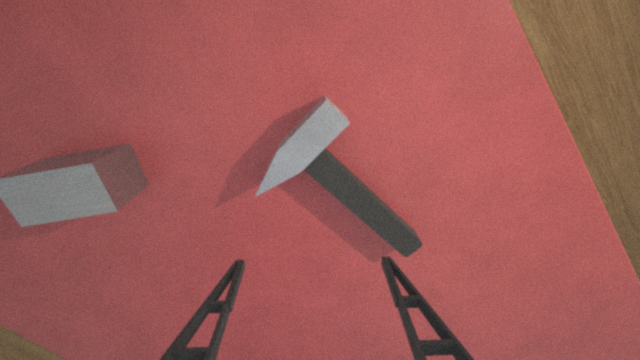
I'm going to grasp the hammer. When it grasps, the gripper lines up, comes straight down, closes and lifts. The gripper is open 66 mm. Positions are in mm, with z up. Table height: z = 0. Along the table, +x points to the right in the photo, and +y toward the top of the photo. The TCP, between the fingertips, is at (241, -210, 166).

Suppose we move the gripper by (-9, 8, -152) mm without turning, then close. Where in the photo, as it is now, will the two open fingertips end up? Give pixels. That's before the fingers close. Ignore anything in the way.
(267, 148) and (337, 147)

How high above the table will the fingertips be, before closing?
14 mm

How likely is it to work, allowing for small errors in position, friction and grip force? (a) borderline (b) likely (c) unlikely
a
